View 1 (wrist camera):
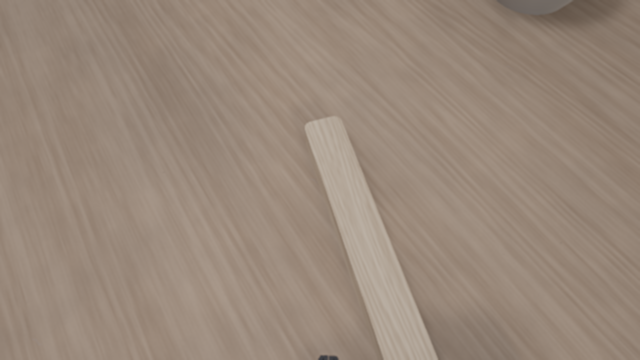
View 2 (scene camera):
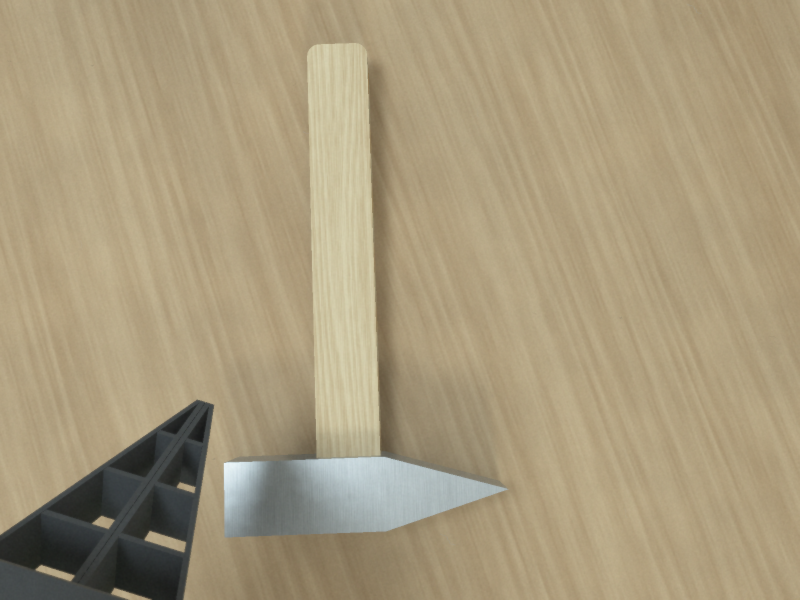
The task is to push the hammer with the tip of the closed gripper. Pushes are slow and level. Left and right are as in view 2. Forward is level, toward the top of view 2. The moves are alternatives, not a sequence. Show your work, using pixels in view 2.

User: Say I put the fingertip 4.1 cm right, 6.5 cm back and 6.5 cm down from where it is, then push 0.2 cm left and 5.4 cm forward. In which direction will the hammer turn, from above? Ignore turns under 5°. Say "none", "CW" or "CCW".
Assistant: Center of mass: (341, 466)
Path: (344, 580) to (340, 441)
The line of the push goes through the center of mass.
That leaves almost no lever to turn it.
Answer: none

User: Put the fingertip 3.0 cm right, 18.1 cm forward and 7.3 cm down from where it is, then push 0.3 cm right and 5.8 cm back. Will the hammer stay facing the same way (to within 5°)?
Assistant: Center of mass: (341, 466)
Path: (324, 4) to (330, 129)
Looking along the push, its line passes 0.1 cm left of the center of mass.
That leaves almost no lever to turn it.
Answer: Yes.
